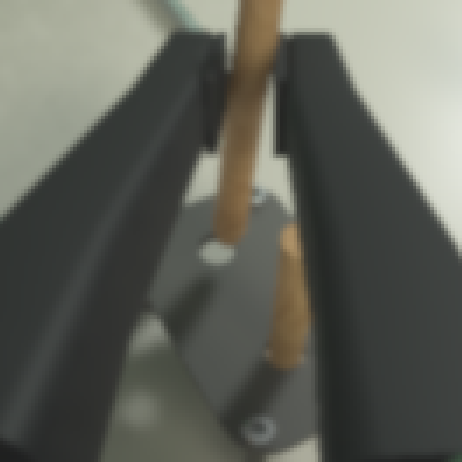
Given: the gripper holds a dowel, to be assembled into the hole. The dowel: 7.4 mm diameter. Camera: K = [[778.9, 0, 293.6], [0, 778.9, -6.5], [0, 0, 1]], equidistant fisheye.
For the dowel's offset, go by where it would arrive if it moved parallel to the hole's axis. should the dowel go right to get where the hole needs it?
no
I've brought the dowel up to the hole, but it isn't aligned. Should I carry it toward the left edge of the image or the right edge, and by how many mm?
The left edge, 2.4 mm
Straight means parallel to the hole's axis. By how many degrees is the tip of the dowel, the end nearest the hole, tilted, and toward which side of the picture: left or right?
3° to the left
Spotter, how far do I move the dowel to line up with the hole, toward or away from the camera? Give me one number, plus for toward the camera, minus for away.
-2.3 mm
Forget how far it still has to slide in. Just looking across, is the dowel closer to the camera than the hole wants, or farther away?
closer
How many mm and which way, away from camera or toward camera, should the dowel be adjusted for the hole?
2.3 mm away from the camera.
